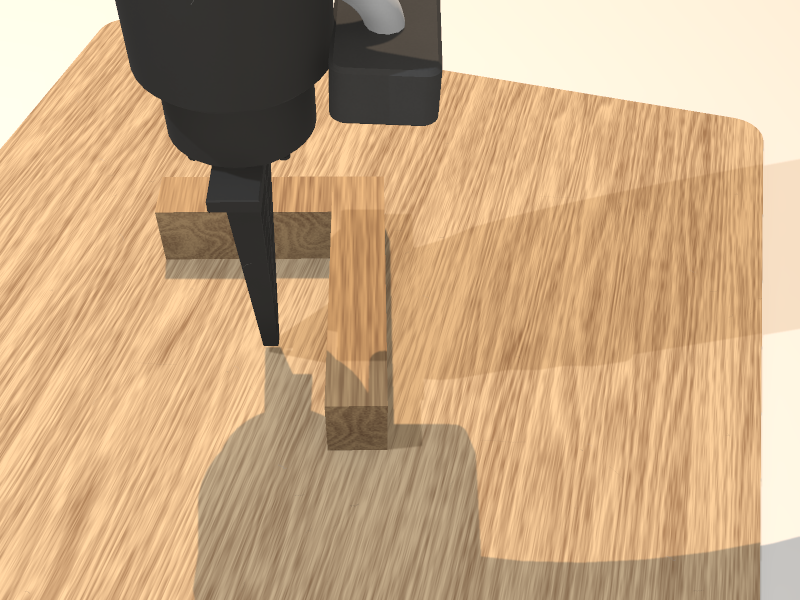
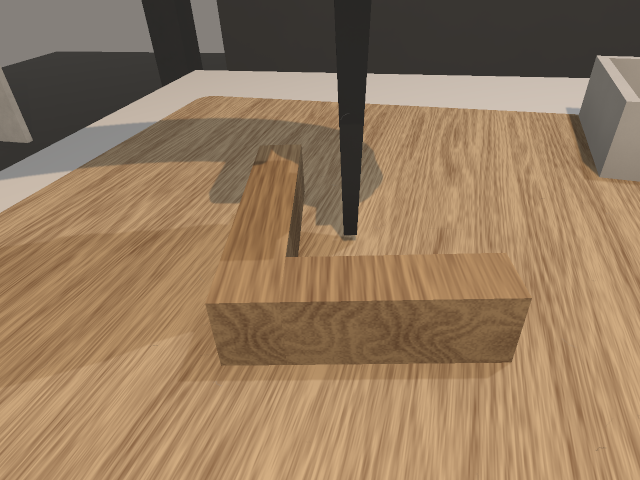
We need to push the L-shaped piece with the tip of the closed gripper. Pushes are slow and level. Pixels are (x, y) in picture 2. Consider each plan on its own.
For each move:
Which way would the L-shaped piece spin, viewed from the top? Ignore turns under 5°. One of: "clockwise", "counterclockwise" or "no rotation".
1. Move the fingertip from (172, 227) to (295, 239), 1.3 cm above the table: clockwise
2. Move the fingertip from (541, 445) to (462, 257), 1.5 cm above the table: counterclockwise
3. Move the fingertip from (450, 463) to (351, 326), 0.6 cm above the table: no rotation
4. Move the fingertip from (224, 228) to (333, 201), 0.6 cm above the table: clockwise
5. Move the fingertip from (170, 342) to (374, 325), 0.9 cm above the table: counterclockwise
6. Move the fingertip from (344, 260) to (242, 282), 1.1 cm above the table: no rotation
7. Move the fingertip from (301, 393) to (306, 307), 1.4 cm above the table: no rotation
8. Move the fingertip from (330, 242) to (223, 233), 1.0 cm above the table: counterclockwise
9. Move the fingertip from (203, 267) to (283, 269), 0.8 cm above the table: no rotation
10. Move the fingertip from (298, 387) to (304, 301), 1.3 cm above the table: no rotation
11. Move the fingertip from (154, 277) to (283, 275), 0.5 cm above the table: no rotation
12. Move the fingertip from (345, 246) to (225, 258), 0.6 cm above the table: counterclockwise
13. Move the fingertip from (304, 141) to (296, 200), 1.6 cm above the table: no rotation
